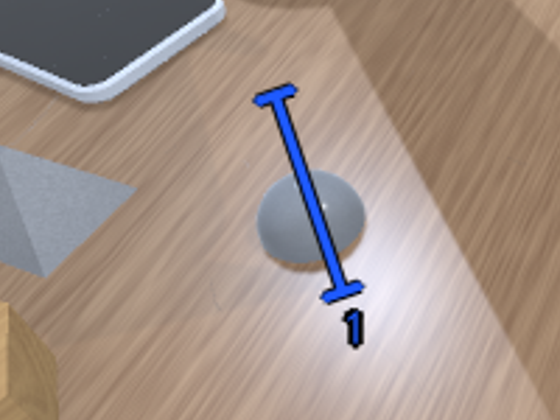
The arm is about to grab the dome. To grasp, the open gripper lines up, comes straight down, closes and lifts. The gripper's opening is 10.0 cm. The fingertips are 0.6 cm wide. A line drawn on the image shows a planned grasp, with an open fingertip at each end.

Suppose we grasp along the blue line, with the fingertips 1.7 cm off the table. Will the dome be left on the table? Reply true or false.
true
